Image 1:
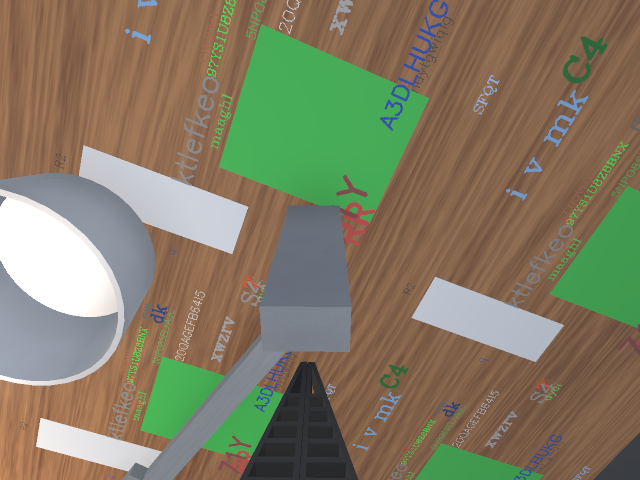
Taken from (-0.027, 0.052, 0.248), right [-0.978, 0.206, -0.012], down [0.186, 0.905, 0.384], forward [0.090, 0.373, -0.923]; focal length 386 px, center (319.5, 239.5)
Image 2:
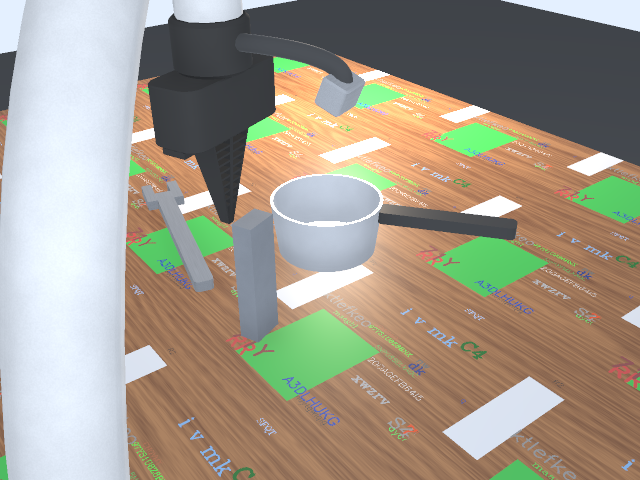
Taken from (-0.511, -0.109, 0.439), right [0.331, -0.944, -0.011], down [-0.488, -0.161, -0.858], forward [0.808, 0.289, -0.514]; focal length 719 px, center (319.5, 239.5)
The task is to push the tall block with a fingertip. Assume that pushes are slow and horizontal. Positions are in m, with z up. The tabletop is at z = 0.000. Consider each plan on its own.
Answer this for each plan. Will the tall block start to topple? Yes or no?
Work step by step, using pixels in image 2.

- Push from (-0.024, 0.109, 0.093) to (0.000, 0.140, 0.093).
Center of mass: (256, 277)
Path: (273, 267) to (252, 247)
The push is 0.093 m up, and the edge of the base is 0.012 m past the center of mass.
Tipping takes table friction over about 0.1, and most tables have more.
Answer: Yes

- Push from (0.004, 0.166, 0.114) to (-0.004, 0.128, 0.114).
Center of mass: (256, 277)
Path: (227, 221) to (262, 232)
The push is 0.114 m up, and the edge of the base is 0.010 m past the center of mass.
Tipping takes table friction over about 0.1, and most tables have more.
Answer: Yes
